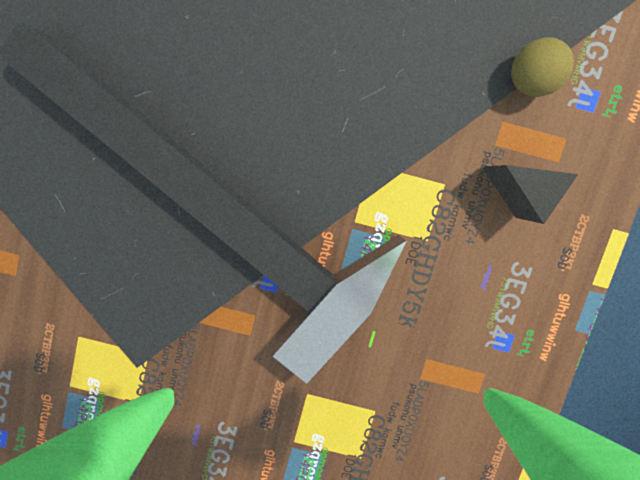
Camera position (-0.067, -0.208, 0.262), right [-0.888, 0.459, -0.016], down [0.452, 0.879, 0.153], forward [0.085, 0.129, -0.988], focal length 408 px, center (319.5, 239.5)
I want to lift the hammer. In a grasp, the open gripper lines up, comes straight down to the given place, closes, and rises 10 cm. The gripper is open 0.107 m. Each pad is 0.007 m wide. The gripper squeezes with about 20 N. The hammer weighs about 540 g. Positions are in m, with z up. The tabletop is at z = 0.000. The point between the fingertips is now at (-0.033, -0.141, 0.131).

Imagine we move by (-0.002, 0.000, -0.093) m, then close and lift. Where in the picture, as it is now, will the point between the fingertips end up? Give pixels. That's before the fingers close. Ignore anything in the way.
(330, 307)

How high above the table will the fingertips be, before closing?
0.038 m

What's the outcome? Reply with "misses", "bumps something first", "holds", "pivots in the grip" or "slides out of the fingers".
misses
